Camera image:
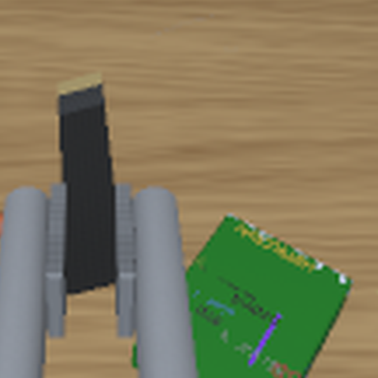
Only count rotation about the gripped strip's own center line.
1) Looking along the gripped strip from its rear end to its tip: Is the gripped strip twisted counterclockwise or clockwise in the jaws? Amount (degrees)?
16° counterclockwise
